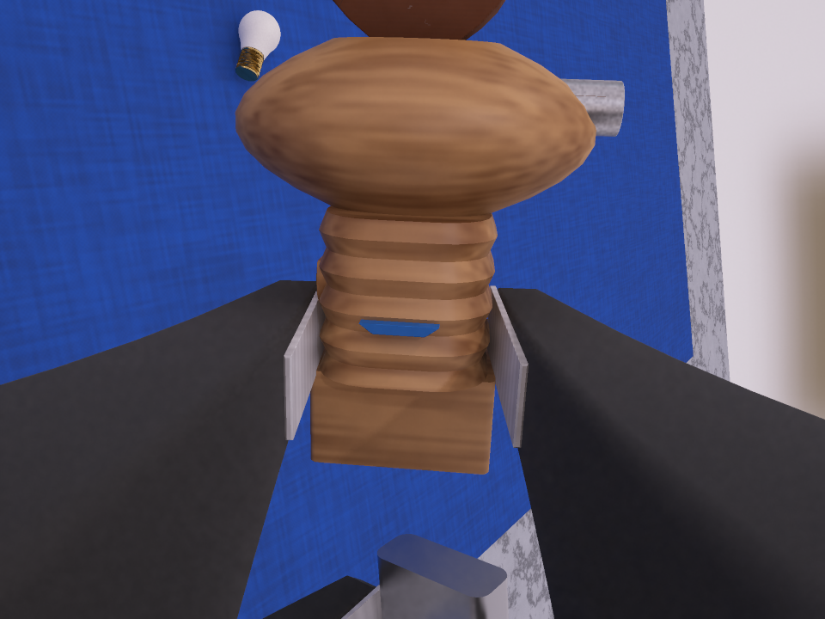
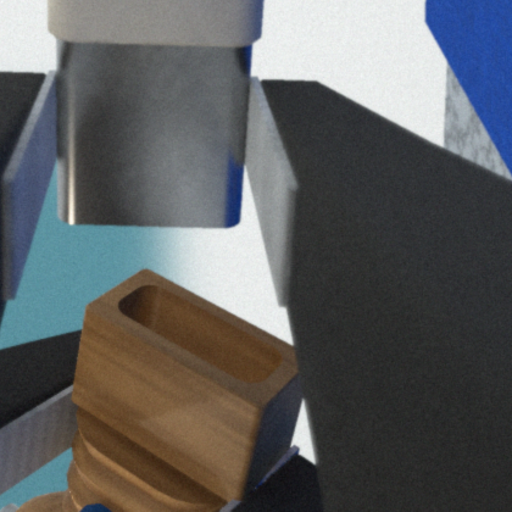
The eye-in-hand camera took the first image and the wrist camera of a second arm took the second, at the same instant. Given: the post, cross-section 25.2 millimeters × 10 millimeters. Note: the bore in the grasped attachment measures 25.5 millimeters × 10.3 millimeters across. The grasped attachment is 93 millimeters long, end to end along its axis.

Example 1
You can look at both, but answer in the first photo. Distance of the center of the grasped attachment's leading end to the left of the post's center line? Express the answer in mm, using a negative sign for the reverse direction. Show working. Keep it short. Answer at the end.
Leading end at [402, 446], post at [439, 563]
Gap along the axis ≈ 20.8 mm
Pushed straight on, it lands at [409, 548]
Its miss has a component of 29.3 px to the left
Scale that way ≈ 5.34 px/mm
Offset = 29.3 / 5.34 = 5.5 mm
Answer: 5.5

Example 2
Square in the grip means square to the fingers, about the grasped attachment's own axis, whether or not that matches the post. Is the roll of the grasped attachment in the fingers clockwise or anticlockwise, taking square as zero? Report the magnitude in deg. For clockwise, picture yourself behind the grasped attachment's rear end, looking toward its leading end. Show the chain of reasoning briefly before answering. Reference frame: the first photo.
Across its leading end, its midline runs from [319, 440] to [487, 453]
Square in the fingers, that would run from [317, 444] to [487, 449]
So it's rolled about 5° clockwise
Answer: Clockwise, 5°

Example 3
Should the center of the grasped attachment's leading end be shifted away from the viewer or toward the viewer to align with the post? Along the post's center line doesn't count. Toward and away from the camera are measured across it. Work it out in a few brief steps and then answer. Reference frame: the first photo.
The first photo: leading end at [402, 446], post at [439, 563]
The second photo: leading end at [198, 331], post at [149, 208]
Let g be the gap along the axis, d the offset away from the first photo's camera, and s the offset to the right in the first photo
s ≈ -5.5 mm
In the first photo it looks 20.4 mm out along the axis: 0.85 g + 0.53 d + 0.01 s = 20.4
In the second photo it looks 17.8 mm out along the axis: 0.87 g - 0.37 d - 0.32 s = 17.8
Solving: g = 20.7 mm, d = 5.4 mm
Answer: Toward

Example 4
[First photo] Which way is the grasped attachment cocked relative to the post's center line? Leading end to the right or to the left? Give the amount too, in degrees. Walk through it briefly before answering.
Leading end at [402, 446]
50 mm back along its center line: [412, 172]
If it were straight, that would be at [384, 171]
The difference has a component of 27.6 px to the right
At about 6.0 px/mm, that's 27.6 / 6.0 = 4.6 mm
Its rear end leans asin(4.6 / 50) = 5° that way, so its leading end points to the left
Answer: Left, 5°

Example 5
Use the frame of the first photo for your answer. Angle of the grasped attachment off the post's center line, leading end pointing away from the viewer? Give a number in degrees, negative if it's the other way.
5

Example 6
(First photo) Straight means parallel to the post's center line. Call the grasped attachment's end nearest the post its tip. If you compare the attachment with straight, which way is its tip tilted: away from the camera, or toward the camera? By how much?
Away from the camera, 5 degrees

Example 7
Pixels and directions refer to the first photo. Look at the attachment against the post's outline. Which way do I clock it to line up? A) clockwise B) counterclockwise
A

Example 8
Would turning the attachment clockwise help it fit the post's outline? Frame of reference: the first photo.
Yes.

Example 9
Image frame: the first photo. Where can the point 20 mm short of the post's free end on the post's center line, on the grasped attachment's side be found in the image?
[434, 461]

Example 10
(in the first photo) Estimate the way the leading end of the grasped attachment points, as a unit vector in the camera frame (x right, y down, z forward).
[-0.04, 0.95, 0.29]

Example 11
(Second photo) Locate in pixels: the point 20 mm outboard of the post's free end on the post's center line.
[146, 327]

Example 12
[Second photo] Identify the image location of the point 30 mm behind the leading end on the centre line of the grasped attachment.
[166, 487]

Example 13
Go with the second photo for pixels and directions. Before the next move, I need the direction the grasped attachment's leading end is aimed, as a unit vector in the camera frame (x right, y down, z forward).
[0.16, -0.92, -0.36]

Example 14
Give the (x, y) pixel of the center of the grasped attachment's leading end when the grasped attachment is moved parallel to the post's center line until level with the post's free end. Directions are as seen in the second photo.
[205, 207]

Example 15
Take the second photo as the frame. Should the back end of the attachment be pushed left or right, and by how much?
Right, 7°

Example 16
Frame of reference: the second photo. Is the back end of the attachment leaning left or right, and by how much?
Left, 7°
